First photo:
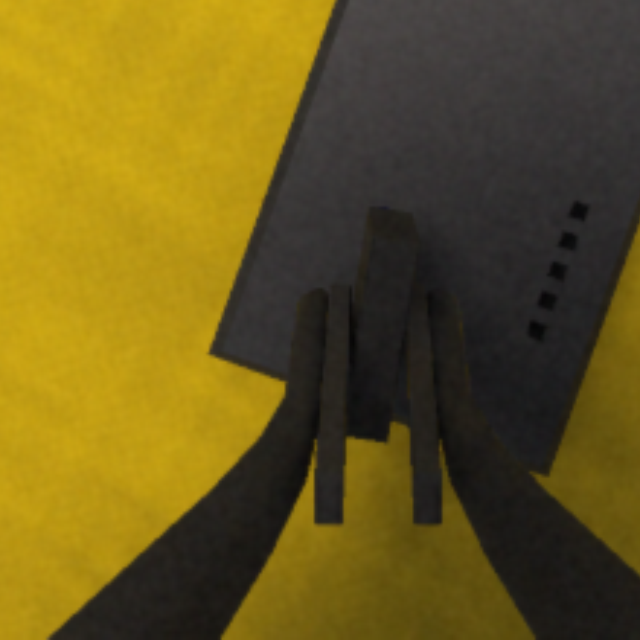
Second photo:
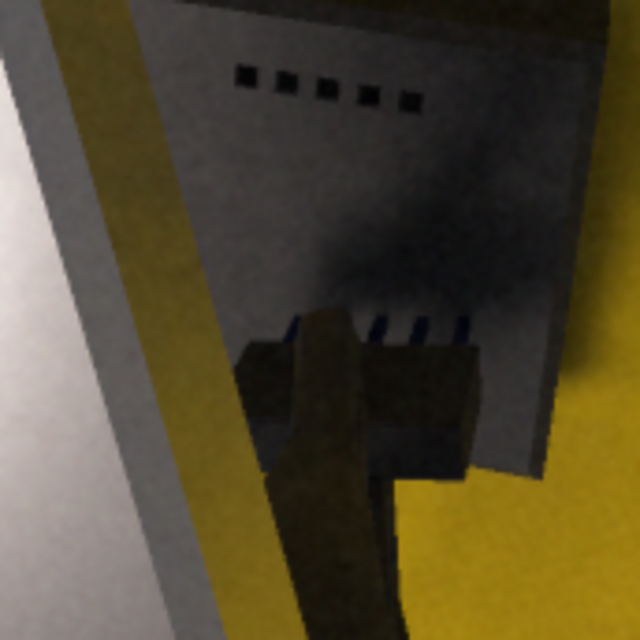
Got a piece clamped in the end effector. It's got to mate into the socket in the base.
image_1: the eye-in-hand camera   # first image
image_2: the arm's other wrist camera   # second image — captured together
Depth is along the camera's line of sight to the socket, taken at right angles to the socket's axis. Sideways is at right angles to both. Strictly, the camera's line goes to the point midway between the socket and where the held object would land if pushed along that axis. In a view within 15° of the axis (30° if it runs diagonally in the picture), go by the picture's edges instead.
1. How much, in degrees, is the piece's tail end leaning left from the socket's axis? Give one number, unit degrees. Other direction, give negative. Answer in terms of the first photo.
-2

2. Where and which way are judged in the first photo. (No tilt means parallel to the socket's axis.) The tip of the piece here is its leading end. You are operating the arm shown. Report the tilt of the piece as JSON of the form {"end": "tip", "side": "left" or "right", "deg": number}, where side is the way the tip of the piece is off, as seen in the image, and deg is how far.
{"end": "tip", "side": "left", "deg": 2}

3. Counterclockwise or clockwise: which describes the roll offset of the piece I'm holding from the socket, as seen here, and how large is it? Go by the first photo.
Counterclockwise, 10°.

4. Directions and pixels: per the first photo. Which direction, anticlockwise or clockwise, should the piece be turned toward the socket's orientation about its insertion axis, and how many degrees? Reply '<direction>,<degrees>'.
clockwise,10

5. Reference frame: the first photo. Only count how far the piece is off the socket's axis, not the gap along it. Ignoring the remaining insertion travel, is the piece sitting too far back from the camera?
No.

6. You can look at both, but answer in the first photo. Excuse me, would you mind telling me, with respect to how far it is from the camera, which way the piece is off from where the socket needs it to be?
Too near the camera

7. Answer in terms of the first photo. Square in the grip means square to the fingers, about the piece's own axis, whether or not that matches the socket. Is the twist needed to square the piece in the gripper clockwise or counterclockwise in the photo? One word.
counterclockwise
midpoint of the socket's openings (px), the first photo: [558, 271]
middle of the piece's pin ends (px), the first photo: [372, 274]
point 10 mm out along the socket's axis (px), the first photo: [573, 298]
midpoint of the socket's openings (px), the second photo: [327, 89]
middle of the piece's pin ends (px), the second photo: [382, 320]
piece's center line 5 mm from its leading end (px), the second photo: [372, 347]
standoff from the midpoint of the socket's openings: 1.4 mm
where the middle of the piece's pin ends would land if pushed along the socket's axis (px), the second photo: [385, 313]
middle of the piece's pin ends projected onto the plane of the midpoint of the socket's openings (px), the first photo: [372, 271]

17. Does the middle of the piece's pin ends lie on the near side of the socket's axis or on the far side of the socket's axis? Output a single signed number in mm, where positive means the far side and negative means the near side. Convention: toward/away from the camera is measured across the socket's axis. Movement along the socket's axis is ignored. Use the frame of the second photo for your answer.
16.5
